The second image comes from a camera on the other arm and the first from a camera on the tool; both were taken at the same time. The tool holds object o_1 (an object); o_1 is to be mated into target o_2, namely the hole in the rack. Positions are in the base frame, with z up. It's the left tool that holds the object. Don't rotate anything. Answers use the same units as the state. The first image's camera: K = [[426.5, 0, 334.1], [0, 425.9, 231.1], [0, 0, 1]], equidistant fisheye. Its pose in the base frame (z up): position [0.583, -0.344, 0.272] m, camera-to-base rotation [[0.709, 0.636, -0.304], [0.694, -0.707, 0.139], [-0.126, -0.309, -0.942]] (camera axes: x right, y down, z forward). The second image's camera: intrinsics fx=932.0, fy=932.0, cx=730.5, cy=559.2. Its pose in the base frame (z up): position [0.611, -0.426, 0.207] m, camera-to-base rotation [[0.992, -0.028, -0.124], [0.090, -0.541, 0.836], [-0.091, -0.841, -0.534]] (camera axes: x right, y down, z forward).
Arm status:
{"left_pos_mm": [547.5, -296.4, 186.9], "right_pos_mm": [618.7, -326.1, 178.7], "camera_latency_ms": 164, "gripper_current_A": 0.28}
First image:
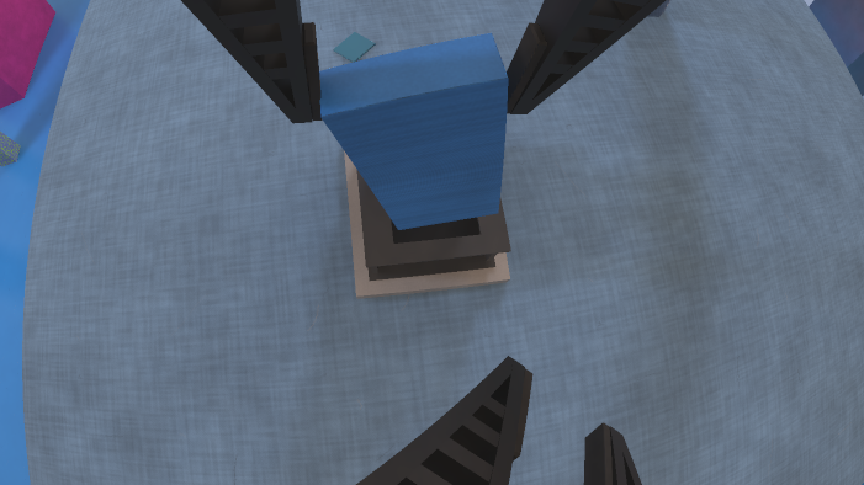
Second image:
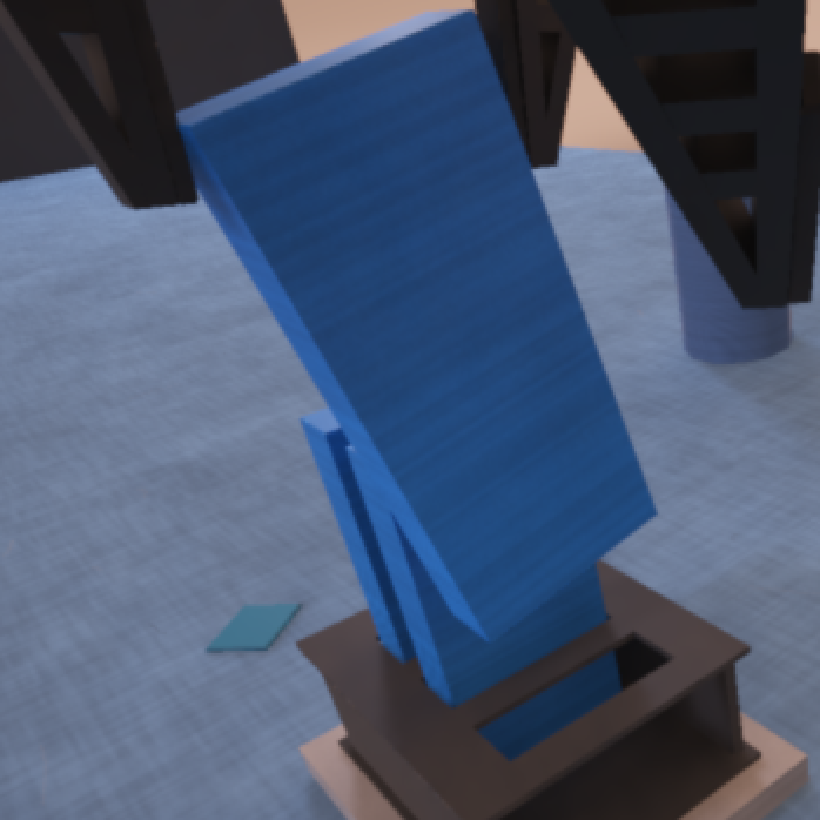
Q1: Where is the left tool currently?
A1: [547.5, -296.4, 186.9]
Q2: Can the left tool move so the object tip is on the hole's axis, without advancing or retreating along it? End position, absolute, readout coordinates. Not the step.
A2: [544.4, -293.7, 186.9]
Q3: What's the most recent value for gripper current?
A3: 0.28 A
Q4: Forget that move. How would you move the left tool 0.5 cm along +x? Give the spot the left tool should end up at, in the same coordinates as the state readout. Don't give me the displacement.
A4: [552.5, -296.4, 186.9]
